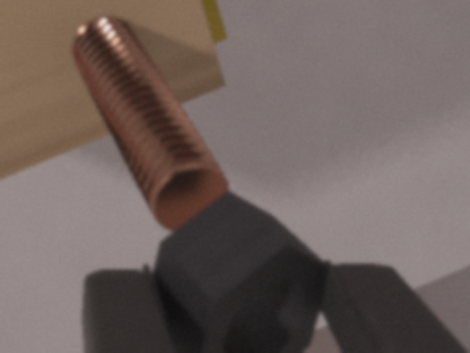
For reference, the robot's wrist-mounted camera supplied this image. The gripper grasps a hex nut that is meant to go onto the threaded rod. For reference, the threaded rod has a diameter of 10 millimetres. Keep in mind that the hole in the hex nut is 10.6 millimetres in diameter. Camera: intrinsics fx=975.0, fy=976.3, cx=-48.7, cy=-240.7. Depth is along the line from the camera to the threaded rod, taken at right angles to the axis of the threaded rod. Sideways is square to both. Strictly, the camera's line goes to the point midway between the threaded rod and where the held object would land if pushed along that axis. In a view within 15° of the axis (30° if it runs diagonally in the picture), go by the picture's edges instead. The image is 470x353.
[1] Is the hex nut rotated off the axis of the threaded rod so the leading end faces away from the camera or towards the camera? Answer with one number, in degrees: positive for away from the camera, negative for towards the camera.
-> -8
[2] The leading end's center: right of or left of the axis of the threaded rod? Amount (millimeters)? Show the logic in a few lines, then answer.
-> Leading end at (207, 264), threaded rod at (191, 200)
Gap along the axis ≈ 9.0 mm
Pushed straight on, it lands at (174, 203)
Its miss has a component of 16.8 px left
Scale that way ≈ 8.7 px/mm
Offset = 16.8 / 8.7 = 1.9 mm
Final answer: left, 1.9 mm
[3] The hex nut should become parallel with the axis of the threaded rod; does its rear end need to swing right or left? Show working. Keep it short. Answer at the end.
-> Leading end at (207, 264)
10 mm back along its center line: (276, 336)
If it were straight, that would be at (250, 344)
The difference has a component of 26.0 px right
At about 10.33 px/mm, that's 26.0 / 10.33 = 2.5 mm
Its rear end leans asin(2.5 / 10) = 14° that way, so its leading end points left
Final answer: left
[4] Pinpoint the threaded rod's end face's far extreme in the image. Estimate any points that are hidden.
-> (206, 228)
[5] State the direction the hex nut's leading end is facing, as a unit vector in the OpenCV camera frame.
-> [-0.45, -0.26, 0.85]
